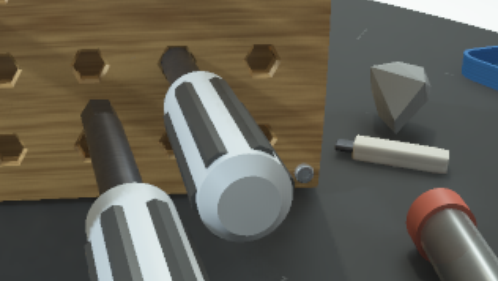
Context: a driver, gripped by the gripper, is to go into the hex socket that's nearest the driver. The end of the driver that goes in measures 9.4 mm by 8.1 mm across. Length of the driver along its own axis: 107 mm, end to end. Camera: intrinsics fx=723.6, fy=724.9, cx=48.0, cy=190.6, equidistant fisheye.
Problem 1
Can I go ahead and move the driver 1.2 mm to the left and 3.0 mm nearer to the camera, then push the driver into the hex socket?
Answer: Not yet. Swing the driver's tail end 5° to the left and 5° nearer to the camera, pivoting on its tip. Twist it 3° anticlockwise, as seen from its tail end. Then make that move, and push it straight in.
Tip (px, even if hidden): (98, 113)
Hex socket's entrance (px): (89, 66)
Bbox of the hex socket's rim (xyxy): [73, 52, 105, 80]
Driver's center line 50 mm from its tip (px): (130, 219)
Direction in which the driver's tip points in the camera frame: [-0.06, -0.50, 0.86]
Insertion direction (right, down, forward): [0.03, -0.43, 0.90]
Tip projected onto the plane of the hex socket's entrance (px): (94, 75)
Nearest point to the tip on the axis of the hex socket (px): (92, 102)
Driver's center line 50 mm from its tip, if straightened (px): (107, 199)
